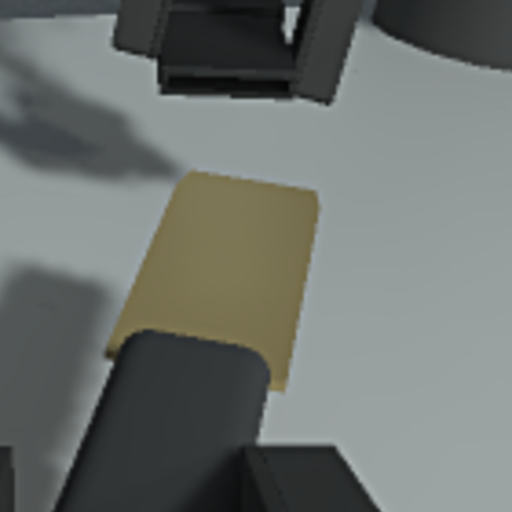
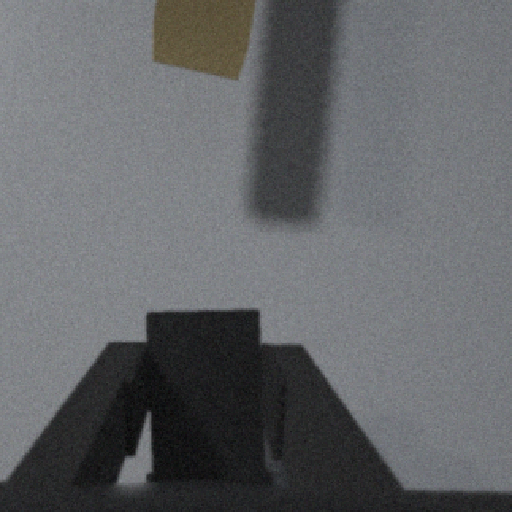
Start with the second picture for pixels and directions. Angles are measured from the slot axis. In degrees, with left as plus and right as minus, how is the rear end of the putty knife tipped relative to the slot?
-11°
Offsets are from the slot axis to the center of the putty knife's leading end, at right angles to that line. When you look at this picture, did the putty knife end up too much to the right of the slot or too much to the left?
right
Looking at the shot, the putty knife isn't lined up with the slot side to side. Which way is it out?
Right
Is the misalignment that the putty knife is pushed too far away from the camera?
No
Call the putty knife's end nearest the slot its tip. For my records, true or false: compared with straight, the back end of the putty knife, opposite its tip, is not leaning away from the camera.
False
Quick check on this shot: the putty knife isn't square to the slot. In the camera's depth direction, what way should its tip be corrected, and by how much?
Away from the camera, 2°
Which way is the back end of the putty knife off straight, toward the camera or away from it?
Away from the camera, by 2°.
